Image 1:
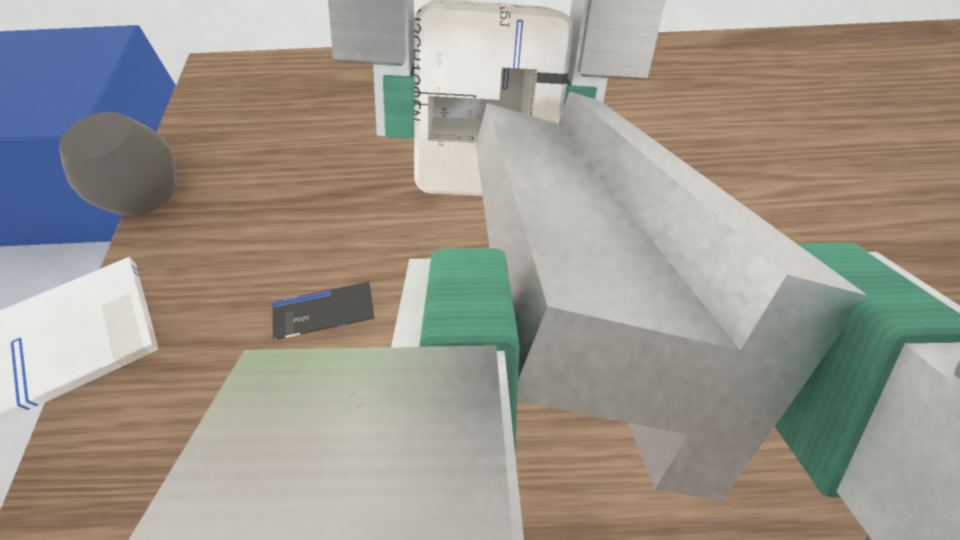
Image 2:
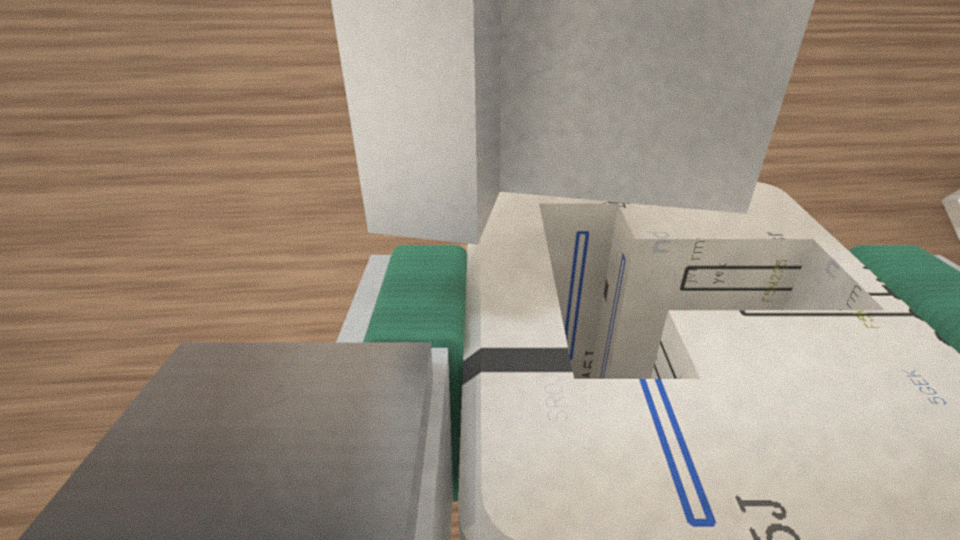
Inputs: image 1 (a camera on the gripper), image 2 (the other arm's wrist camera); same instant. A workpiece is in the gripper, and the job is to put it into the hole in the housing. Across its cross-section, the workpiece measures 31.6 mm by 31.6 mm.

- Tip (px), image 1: x=531, y=138
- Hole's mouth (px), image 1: x=480, y=121
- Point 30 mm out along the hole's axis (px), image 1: x=483, y=147
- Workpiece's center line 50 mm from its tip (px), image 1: x=561, y=193
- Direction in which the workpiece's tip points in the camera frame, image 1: [-0.04, -0.46, 0.89]
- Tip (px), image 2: x=571, y=169
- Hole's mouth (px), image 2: x=699, y=271
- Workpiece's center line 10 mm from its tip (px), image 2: x=580, y=69
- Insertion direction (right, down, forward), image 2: [0.00, 0.83, 0.56]
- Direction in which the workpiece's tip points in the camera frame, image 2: [0.01, 0.81, 0.58]
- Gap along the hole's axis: 12 mm
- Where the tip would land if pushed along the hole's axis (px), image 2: x=561, y=263
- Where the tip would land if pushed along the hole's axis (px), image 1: x=527, y=128

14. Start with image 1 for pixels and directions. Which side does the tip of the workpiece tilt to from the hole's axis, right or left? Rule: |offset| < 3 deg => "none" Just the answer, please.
none

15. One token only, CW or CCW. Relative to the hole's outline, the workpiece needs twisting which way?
CCW

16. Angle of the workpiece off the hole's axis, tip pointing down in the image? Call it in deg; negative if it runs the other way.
1

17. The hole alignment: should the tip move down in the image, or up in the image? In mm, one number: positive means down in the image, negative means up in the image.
-2

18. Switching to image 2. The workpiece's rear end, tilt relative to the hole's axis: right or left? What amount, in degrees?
0 deg

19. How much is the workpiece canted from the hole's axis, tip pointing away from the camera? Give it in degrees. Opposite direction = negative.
1

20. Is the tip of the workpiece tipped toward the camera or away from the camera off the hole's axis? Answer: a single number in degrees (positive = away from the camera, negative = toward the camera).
1
